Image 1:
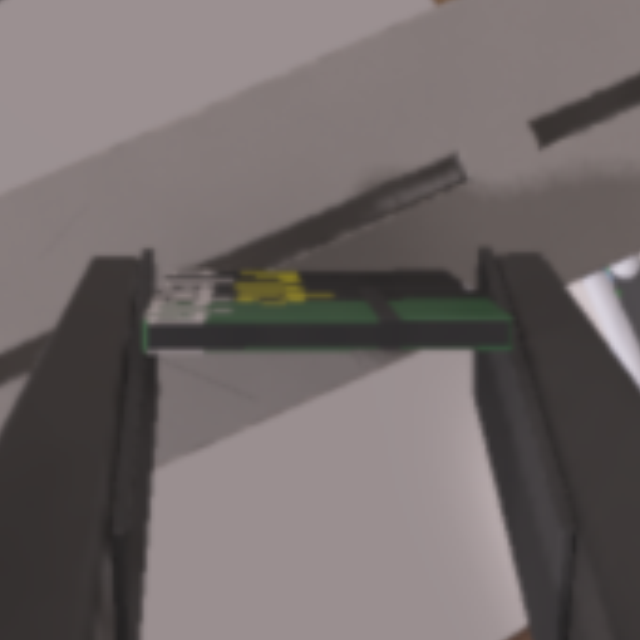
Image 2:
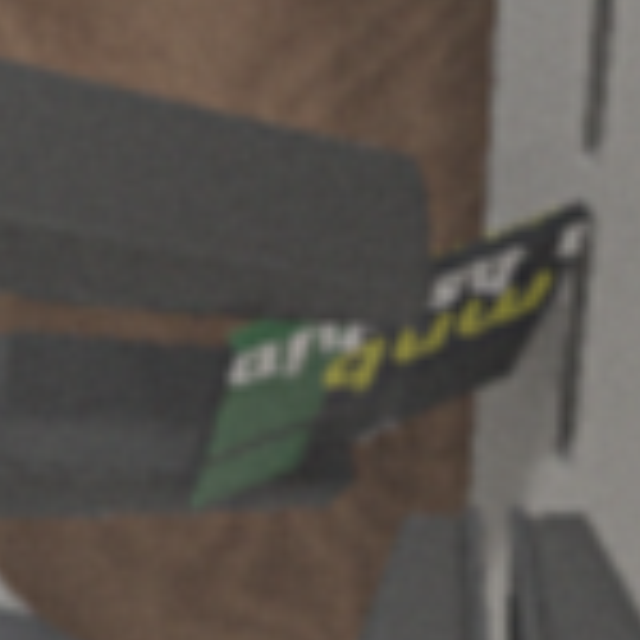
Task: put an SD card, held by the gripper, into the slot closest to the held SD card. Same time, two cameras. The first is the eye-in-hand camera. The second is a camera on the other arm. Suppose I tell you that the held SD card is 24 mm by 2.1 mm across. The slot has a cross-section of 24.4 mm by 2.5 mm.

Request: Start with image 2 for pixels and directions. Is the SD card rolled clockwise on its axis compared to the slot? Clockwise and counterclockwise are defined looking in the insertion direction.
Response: yes
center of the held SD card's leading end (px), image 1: (306, 283)
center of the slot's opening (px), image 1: (335, 223)
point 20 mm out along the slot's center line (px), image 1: (352, 240)
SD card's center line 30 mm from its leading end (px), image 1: (326, 330)
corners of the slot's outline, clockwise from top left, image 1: (200, 265), (457, 153), (470, 180), (212, 293)
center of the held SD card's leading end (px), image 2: (546, 292)
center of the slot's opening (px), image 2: (570, 355)
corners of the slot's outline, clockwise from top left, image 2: (571, 228), (591, 243), (569, 471), (551, 455)
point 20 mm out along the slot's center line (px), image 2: (369, 441)
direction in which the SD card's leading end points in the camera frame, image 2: [0.84, -0.26, 0.48]
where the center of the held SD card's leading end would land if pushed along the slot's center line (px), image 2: (547, 291)
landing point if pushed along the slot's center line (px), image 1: (306, 282)
